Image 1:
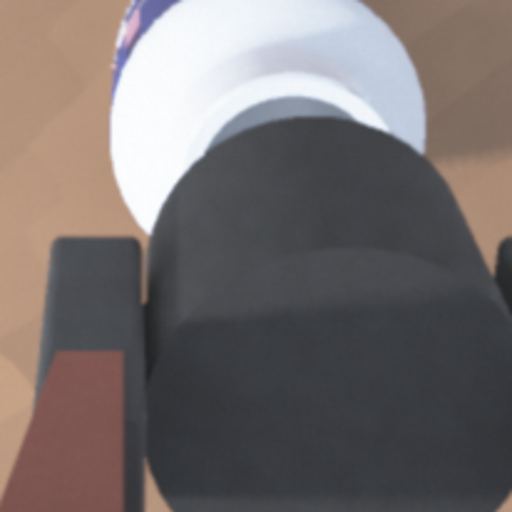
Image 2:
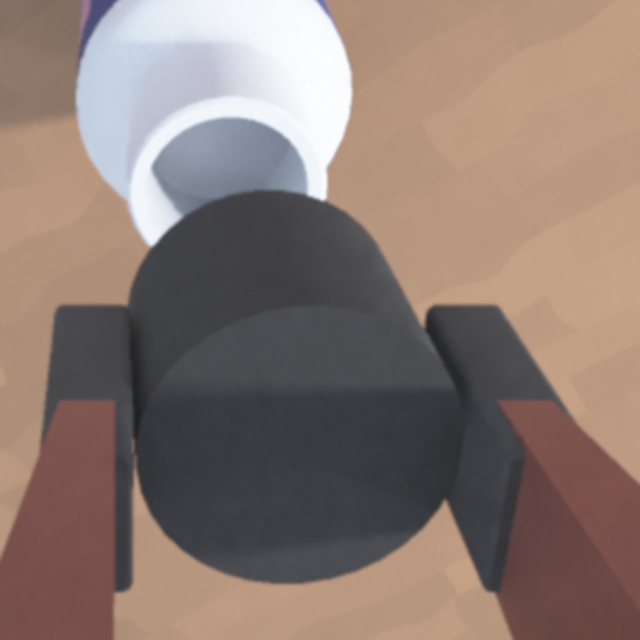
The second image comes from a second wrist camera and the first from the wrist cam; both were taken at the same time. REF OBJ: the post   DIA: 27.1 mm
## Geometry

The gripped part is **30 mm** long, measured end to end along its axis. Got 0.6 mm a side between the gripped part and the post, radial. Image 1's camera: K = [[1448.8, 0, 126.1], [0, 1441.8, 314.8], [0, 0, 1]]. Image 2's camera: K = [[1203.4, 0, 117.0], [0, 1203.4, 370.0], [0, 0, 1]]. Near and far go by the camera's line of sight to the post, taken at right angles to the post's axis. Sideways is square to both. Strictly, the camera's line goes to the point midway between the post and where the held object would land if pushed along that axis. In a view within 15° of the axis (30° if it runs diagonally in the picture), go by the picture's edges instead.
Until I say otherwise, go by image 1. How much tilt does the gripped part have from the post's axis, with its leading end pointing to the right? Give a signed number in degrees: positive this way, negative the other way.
4
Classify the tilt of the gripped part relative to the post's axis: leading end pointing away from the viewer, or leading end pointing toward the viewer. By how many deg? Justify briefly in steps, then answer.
If it were straight, the gripped part would be seen about 19° from end-on
It's seen about 26° from end-on
Its back end leans 26 - 19 = 7° away from the viewer, so its leading end points toward the viewer
Answer: 7° toward
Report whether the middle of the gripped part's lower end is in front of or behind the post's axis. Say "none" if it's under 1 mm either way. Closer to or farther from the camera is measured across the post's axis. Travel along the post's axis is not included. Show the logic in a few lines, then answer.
Image 1: leading end at (305, 266), post at (290, 189)
Image 2: leading end at (260, 315), post at (226, 192)
Let g be the gap along the axis, d the offset away from image 1's camera, and s the offset to the right in image 1
s ≈ -1.5 mm
In image 1 it looks 7.4 mm out along the axis: 0.27 g + 0.96 d + 0.02 s = 7.4
In image 2 it looks 14.6 mm out along the axis: 0.48 g - 0.86 d + 0.19 s = 14.6
Solving: g = 29.8 mm, d = -0.7 mm
Answer: none
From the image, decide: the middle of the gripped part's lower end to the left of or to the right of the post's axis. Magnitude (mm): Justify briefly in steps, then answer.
Leading end at (305, 266), post at (290, 189)
Gap along the axis ≈ 29.9 mm
Pushed straight on, it lands at (275, 188)
Its miss has a component of 13.3 px to the left
Scale that way ≈ 8.67 px/mm
Offset = 13.3 / 8.67 = 1.5 mm
Answer: 1.5 mm left
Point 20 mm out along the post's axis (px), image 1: (311, 238)
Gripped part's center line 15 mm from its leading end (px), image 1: (321, 339)
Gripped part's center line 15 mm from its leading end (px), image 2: (278, 378)
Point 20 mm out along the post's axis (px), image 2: (238, 270)
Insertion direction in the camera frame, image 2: [0.00, -0.59, 0.80]
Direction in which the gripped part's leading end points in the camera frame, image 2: [-0.02, -0.48, 0.88]
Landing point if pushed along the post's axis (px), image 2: (239, 193)
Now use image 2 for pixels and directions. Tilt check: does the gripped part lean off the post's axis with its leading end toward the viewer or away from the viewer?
Away
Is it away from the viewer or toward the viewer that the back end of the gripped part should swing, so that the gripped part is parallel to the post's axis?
Away
